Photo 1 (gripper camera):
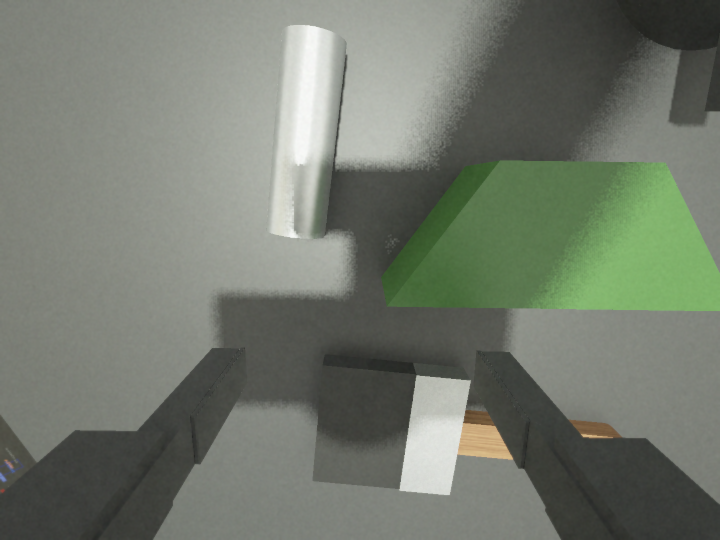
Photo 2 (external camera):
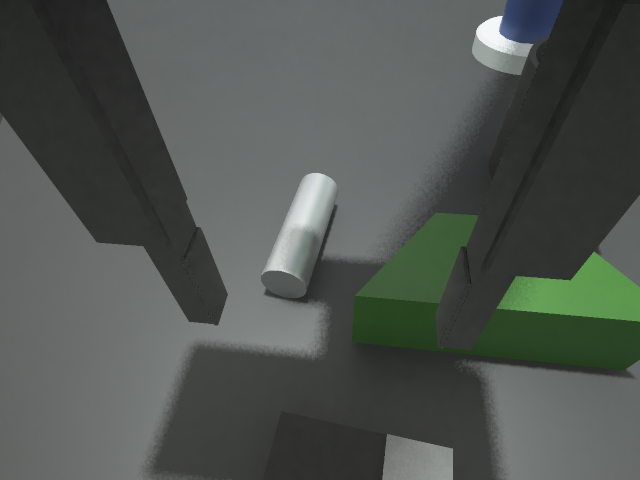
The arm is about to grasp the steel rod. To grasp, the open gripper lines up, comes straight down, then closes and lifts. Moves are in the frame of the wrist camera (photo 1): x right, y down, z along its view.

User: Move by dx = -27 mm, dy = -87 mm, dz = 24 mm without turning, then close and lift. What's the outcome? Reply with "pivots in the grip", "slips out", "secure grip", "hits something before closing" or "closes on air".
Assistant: secure grip

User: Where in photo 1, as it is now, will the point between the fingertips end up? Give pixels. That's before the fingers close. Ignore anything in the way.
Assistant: [295, 141]

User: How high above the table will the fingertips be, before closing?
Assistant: 13 mm

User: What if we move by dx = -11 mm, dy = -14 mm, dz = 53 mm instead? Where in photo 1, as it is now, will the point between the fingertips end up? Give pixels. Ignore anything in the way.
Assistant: [337, 310]
